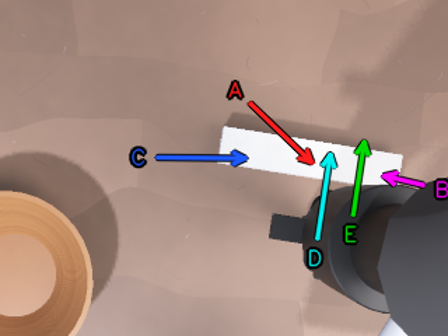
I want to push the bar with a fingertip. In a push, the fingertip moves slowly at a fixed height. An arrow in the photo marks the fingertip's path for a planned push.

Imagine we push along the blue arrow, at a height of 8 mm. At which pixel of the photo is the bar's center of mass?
(308, 158)

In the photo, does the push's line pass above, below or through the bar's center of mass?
Through it

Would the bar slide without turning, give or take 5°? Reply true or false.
true
